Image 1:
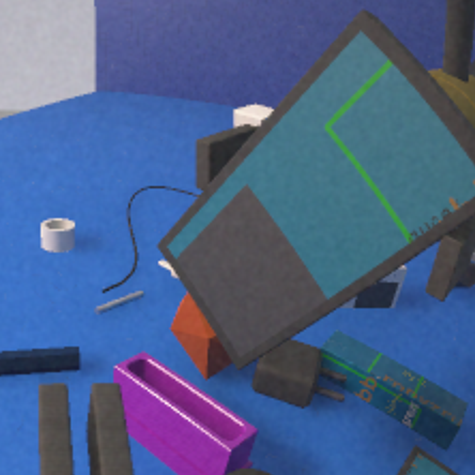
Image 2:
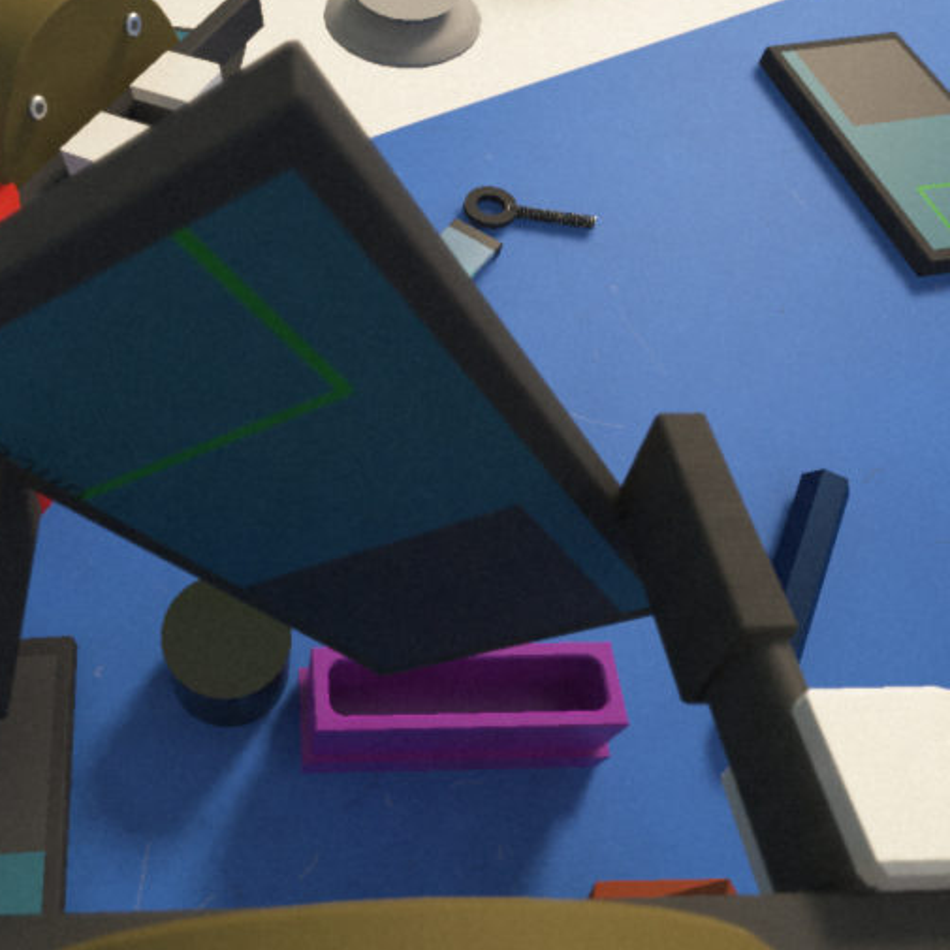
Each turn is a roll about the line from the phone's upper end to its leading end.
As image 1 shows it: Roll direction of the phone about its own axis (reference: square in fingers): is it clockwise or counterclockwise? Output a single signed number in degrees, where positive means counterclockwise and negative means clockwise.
-0.2

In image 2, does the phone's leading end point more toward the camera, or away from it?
away

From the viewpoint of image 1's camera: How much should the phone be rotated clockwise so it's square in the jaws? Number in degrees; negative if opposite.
-0.2

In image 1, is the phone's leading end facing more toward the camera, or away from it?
away
